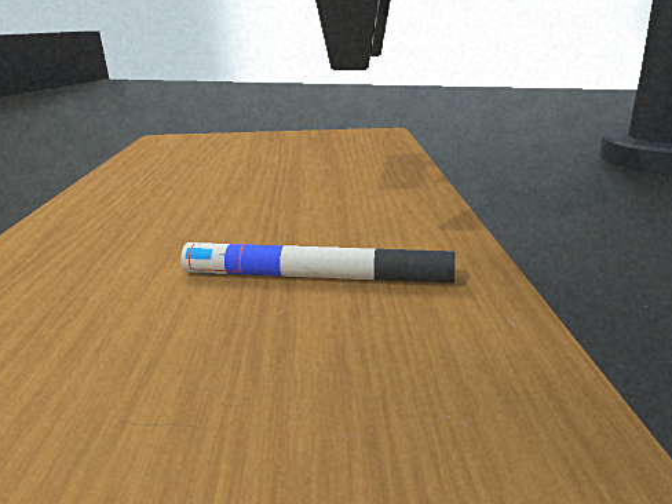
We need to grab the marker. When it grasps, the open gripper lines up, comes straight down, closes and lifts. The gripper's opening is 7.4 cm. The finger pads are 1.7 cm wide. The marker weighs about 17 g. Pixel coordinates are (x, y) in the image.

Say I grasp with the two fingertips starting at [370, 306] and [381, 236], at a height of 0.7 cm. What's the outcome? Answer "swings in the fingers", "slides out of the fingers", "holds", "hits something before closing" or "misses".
holds
